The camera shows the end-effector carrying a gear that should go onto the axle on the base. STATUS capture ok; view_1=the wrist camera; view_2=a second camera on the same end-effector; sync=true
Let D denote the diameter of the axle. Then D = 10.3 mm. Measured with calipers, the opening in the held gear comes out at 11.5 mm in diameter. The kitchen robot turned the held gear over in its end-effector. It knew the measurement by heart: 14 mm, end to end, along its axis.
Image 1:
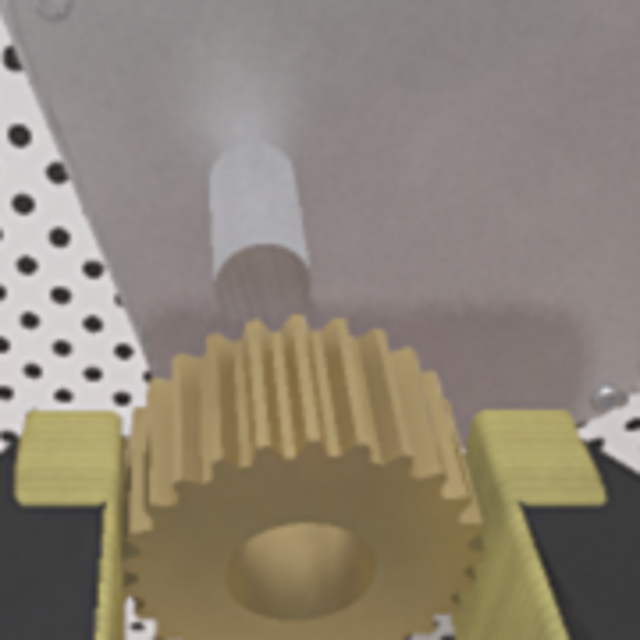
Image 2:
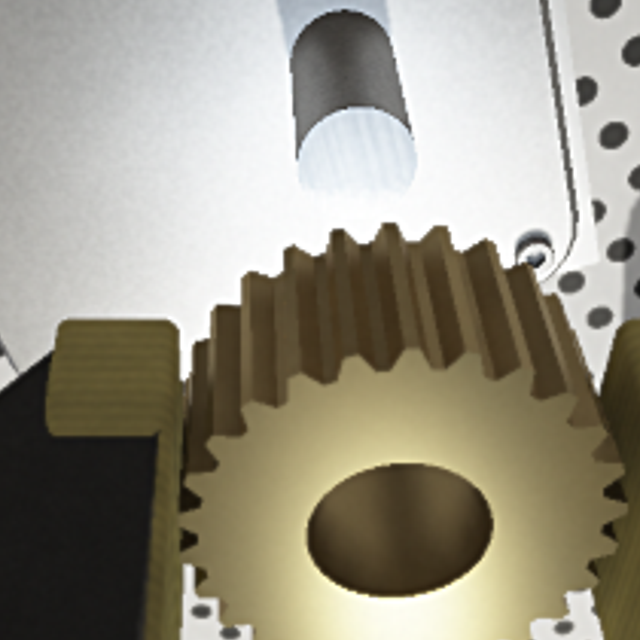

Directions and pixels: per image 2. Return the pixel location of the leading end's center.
[380, 397]
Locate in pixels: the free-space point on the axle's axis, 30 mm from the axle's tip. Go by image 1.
[282, 483]
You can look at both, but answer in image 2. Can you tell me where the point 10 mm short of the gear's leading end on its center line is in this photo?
[393, 491]
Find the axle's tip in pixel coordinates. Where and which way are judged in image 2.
[357, 165]
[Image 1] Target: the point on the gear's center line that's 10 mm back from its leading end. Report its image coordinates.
[296, 536]
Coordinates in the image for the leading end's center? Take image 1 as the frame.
[286, 450]
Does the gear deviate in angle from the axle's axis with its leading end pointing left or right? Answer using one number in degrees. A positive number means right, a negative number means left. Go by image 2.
0.0
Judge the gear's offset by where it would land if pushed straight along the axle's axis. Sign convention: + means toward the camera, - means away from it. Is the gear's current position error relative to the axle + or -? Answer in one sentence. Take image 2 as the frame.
The error is -.
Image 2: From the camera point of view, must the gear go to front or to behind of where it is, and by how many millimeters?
To front, 2.9 mm
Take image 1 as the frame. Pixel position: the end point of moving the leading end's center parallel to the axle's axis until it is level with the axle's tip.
[266, 262]
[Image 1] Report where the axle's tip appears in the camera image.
[262, 286]
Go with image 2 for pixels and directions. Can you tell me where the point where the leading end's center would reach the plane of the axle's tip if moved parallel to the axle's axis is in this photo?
[353, 197]
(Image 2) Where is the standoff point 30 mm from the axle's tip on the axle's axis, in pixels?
[387, 370]
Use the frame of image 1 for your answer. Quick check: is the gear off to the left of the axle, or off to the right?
It's off to the right.
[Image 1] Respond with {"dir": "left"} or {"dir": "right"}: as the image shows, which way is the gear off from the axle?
{"dir": "right"}
